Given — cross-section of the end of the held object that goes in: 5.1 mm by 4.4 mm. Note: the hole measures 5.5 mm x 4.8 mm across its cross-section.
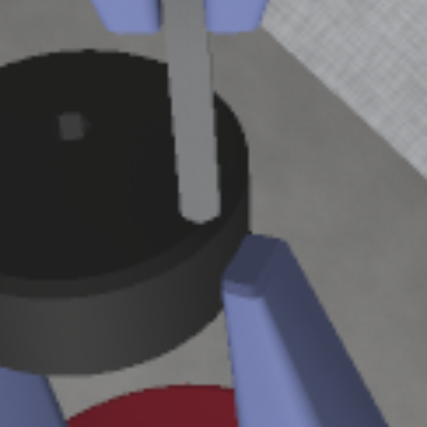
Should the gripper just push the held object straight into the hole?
Not yet. Turn the held object 23° clockwise, as seen from its rear end. Move the held object 14.6 mm left and 19.5 mm away from the camera. Then guide it straight in.
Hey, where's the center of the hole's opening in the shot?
x=69, y=126
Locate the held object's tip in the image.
x=201, y=209
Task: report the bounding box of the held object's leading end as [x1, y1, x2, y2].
[181, 194, 220, 224]
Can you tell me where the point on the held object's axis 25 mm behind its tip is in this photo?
x=188, y=43
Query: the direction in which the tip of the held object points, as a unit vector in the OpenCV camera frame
[0.00, 0.73, 0.69]
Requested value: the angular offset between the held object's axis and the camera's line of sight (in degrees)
44°
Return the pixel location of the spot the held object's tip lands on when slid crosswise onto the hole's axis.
x=67, y=111
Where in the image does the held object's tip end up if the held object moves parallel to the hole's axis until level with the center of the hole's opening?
x=202, y=225
